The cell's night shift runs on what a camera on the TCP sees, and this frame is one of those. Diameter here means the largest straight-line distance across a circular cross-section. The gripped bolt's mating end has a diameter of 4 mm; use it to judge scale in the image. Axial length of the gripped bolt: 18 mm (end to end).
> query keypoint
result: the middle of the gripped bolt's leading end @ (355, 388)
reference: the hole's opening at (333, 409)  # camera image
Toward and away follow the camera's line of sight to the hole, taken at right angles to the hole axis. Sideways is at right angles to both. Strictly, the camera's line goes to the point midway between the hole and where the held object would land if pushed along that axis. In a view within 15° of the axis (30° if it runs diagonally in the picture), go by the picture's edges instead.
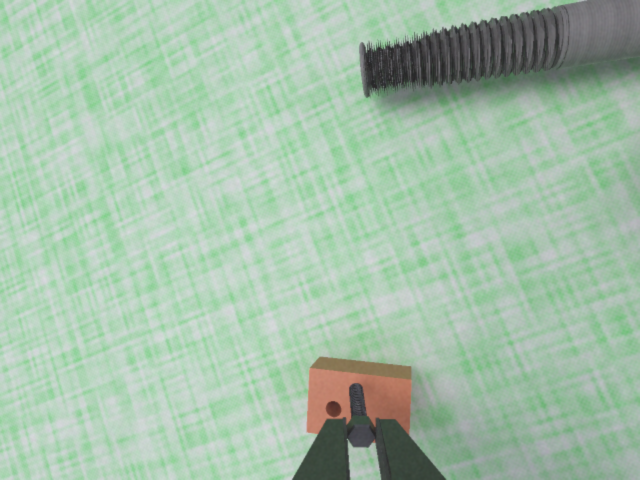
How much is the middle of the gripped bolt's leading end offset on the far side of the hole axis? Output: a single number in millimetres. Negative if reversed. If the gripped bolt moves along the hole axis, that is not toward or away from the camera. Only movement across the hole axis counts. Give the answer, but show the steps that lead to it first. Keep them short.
Tip at (355, 388), hole at (333, 409)
Gap along the axis ≈ 6.7 mm
Pushed straight in, it lands at (358, 381)
Its miss has a component of 36.8 px toward the camera
Scale that way ≈ 3.37 px/mm
Offset = 36.8 / 3.37 = 10.9 mm
Answer: -10.9

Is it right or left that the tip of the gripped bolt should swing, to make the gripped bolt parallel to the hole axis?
Right

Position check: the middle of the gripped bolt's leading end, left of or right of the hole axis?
Right

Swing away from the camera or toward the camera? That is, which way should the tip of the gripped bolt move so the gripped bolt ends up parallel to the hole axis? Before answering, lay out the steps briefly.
Tip at (355, 388)
10 mm back along its center line: (358, 413)
If it were straight, that would be at (350, 401)
The difference has a component of 7.1 px away from the camera
At about 3.95 px/mm, that's 7.1 / 3.95 = 1.8 mm
Its rear end leans asin(1.8 / 10) = 10° that way, so its tip points toward the camera
Answer: Away

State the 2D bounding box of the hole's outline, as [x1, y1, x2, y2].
[325, 400, 341, 417]

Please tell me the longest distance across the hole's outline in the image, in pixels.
17 px

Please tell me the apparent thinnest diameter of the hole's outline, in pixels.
15 px

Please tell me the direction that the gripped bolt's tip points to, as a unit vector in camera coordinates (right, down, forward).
[0.02, -0.24, 0.97]

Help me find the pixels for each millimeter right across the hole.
3.5

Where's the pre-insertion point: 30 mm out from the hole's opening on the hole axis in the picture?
(308, 461)

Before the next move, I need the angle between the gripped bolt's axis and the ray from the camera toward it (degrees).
35 deg

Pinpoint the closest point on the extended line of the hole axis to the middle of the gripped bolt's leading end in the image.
(329, 418)
